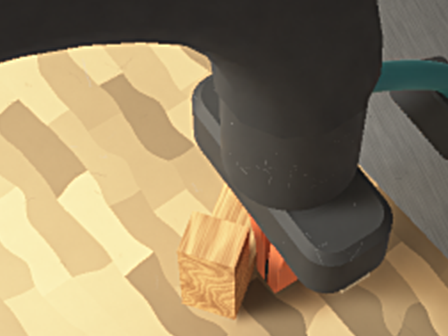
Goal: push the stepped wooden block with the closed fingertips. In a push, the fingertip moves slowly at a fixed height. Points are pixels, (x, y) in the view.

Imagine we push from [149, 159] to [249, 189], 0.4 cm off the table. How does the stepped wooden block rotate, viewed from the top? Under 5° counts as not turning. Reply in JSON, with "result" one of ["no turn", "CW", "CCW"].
{"result": "CW"}
